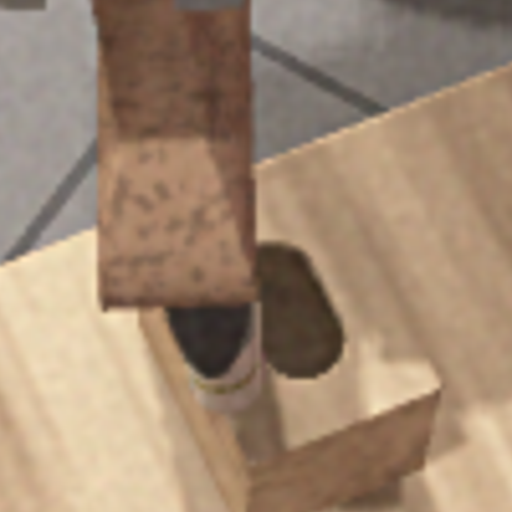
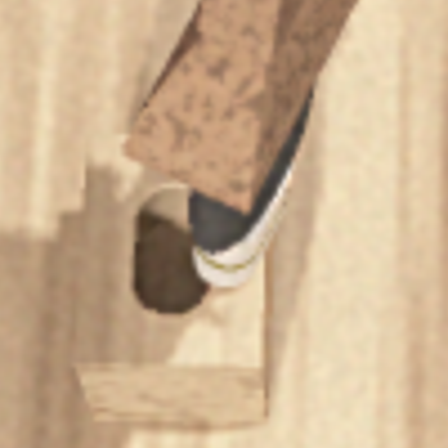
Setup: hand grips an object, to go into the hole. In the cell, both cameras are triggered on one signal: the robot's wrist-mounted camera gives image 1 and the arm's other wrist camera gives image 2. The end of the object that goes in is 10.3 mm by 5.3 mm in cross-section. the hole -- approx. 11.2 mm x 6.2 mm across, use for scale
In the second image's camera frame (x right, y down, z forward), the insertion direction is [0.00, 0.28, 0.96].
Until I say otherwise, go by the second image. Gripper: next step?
Swing the object's top 6 degrees left, pivoting on its tip. Turn it 23 degrees counterclockwise, as seen from its top. Move the object 5.5 mm left. Then slide it straight in.
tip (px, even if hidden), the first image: x=226, y=348
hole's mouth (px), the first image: x=286, y=310
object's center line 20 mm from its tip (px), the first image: x=200, y=223
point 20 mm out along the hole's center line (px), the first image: x=299, y=169
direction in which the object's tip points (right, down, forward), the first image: [0.11, 0.28, 0.95]
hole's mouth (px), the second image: x=172, y=248
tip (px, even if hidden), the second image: x=238, y=233
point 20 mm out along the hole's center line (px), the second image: x=150, y=142
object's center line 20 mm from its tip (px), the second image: x=254, y=127
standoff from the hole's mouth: 0.5 mm
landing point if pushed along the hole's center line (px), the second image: x=239, y=236
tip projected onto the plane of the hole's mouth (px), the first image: x=225, y=351
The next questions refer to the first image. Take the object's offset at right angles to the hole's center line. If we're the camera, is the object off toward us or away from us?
toward us
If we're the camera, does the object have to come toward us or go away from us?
away from us
